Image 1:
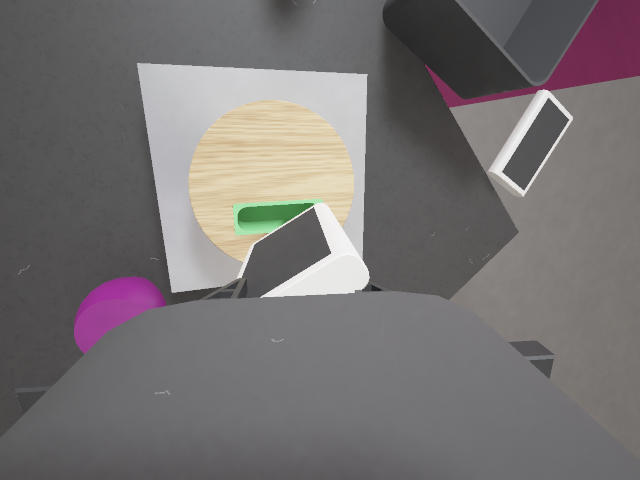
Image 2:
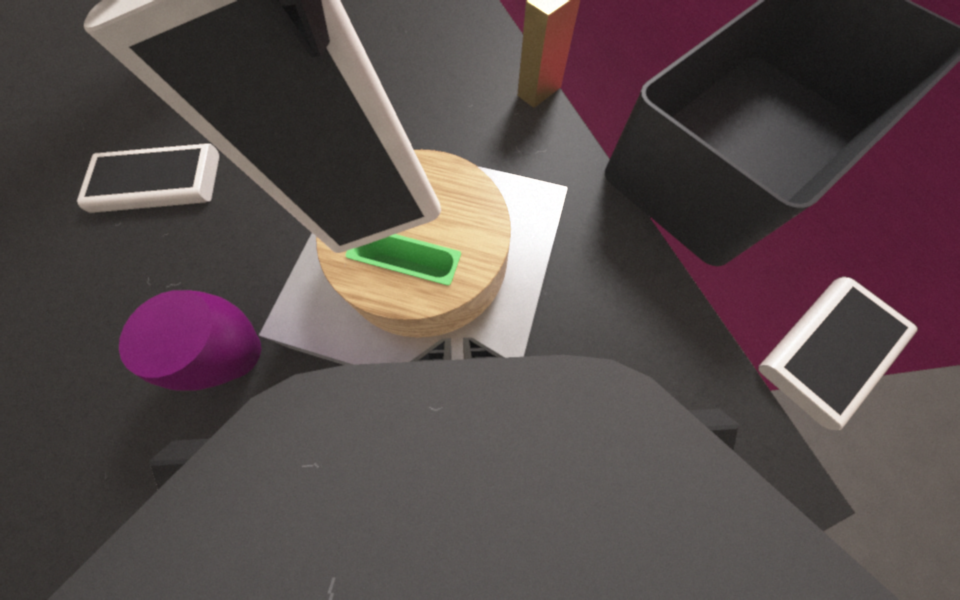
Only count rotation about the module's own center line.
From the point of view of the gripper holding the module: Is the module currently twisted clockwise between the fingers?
No
